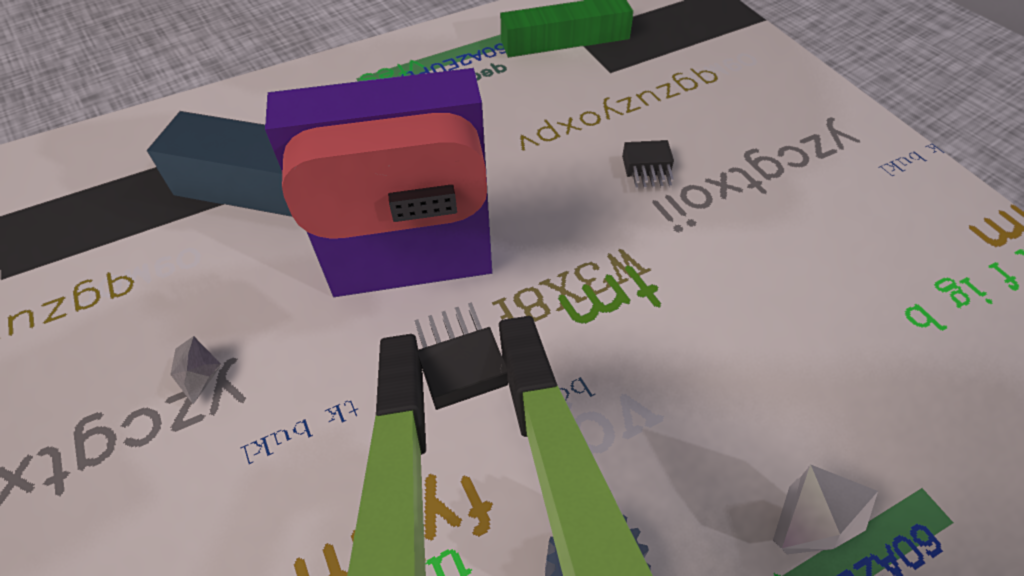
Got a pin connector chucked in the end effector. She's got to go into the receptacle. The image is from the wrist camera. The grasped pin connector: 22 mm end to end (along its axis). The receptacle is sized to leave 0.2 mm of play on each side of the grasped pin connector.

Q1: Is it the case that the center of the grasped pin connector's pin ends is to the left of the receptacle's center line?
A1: No

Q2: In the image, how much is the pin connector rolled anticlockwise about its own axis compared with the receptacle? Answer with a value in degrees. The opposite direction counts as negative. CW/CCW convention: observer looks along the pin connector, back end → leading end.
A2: 0.0

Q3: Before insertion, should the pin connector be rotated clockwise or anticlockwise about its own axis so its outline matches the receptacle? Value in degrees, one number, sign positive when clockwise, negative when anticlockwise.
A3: 0.0

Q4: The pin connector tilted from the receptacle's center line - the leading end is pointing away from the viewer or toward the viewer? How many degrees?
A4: Toward, 4.5 degrees

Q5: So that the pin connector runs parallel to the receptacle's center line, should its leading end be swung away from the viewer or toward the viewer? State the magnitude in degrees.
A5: Away, 4.5 degrees

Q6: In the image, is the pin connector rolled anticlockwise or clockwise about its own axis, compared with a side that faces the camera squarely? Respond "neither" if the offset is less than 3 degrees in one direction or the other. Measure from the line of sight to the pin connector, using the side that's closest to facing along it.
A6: Clockwise

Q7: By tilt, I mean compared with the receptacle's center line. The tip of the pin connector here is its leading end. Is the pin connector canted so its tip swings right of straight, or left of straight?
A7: Left

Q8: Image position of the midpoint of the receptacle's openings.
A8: (423, 208)

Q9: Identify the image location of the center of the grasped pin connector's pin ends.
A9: (443, 315)

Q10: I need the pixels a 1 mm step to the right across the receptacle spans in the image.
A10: 3.5

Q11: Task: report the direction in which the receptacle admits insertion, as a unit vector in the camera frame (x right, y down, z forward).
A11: [-0.18, -0.79, 0.58]

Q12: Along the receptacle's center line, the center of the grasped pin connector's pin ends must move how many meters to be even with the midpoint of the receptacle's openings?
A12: 0.0378 m

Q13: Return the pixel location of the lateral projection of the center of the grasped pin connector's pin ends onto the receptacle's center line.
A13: (438, 316)

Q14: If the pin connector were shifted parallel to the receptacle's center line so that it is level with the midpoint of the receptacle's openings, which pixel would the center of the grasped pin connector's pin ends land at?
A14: (428, 207)

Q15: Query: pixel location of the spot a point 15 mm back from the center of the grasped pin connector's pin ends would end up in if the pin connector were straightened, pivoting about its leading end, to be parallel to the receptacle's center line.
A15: (451, 366)
